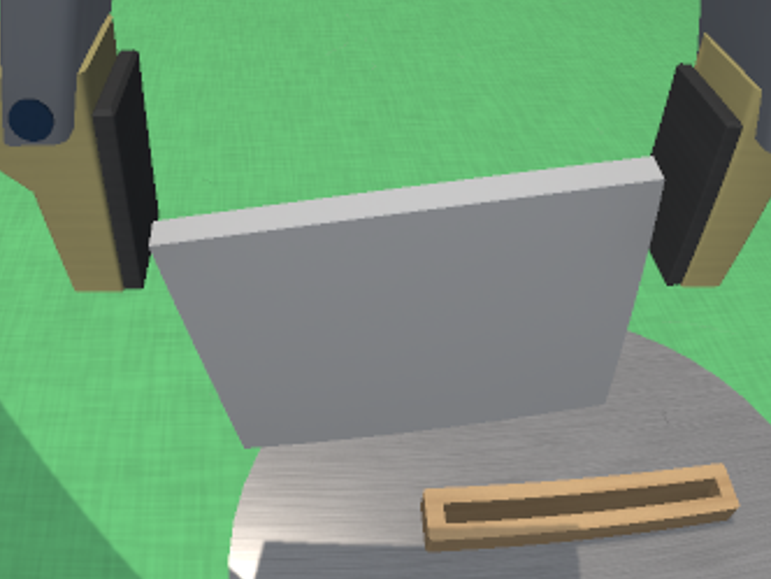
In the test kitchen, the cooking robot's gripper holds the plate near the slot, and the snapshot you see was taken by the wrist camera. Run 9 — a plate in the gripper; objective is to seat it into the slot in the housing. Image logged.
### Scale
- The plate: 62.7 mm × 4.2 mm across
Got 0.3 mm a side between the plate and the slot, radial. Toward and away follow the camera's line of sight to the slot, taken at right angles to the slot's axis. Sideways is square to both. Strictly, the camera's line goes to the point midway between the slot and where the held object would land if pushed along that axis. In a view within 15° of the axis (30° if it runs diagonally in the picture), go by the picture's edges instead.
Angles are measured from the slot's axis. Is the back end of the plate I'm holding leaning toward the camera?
Yes.
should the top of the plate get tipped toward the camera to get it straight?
no
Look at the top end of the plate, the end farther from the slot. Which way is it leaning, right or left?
Left
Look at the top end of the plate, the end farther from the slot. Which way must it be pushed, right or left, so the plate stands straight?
Right
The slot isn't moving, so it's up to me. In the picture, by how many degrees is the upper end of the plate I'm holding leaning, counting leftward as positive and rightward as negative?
6°
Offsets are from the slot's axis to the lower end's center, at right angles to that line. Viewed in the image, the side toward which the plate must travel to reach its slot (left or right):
Right
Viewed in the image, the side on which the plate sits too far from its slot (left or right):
Left
